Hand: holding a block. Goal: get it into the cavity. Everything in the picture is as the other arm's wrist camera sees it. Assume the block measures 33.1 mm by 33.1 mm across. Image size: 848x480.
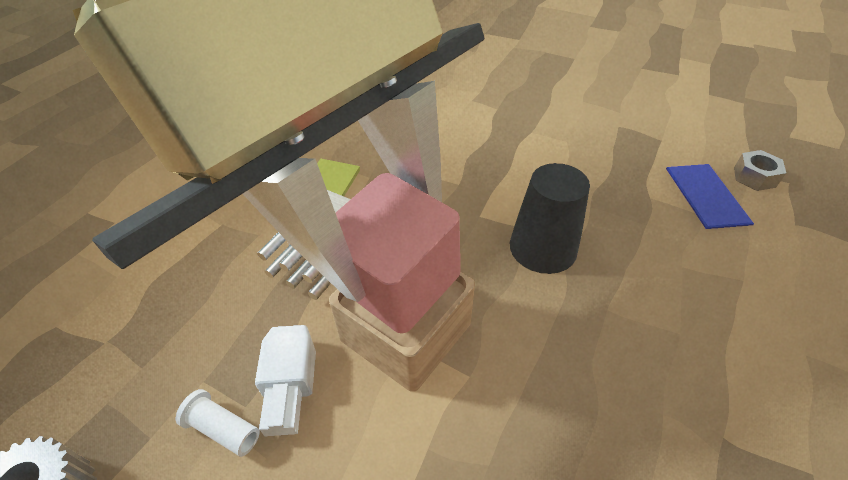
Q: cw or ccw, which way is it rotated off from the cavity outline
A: cw
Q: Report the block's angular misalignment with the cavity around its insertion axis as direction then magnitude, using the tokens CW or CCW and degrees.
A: CW 3
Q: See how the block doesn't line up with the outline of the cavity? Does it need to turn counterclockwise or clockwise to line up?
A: counterclockwise
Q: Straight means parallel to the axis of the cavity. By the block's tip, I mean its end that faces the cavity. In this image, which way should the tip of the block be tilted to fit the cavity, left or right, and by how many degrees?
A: Left, 4 degrees
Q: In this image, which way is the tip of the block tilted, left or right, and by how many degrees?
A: Right, 4 degrees
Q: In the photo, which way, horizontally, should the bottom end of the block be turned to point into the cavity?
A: Left
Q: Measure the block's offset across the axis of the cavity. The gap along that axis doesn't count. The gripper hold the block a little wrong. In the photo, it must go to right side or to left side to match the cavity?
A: Right side
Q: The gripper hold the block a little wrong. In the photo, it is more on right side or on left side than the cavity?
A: Left side
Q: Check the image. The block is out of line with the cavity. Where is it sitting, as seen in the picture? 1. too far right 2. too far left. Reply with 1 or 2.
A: 2
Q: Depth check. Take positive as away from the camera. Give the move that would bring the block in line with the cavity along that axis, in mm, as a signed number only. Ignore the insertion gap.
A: +1
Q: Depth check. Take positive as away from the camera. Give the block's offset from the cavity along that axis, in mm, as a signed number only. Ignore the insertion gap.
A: -1
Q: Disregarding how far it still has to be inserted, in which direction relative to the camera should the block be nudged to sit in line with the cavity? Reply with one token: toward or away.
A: away
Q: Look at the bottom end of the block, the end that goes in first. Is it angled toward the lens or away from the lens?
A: away
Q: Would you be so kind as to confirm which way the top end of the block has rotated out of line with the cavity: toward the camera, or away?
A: Toward
